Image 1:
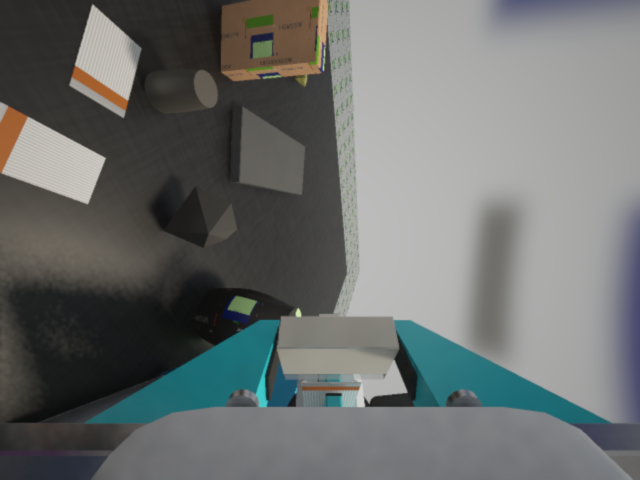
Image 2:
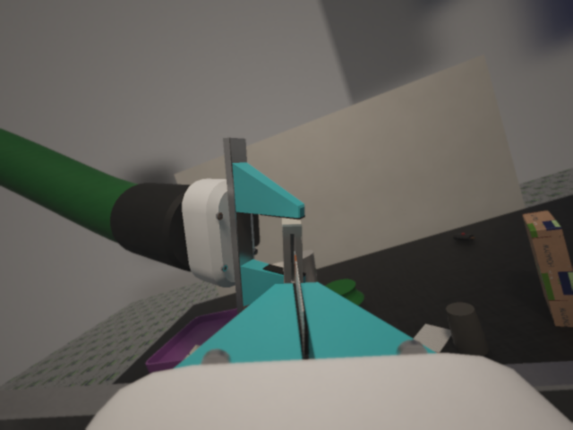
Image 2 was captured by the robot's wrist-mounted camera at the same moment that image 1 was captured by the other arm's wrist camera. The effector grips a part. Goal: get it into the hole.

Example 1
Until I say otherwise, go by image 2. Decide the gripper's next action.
It's lined up and straight, so slide it straight in.
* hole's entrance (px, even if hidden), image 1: [334, 364]
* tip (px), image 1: [331, 382]
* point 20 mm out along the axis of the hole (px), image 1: [332, 382]
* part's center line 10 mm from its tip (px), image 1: [330, 389]
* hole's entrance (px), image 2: [292, 258]
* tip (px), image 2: [295, 278]
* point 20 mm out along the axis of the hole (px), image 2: [295, 277]
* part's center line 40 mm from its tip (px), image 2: [303, 348]
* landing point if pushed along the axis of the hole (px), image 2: [292, 259]
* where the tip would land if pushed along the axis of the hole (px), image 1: [332, 364]
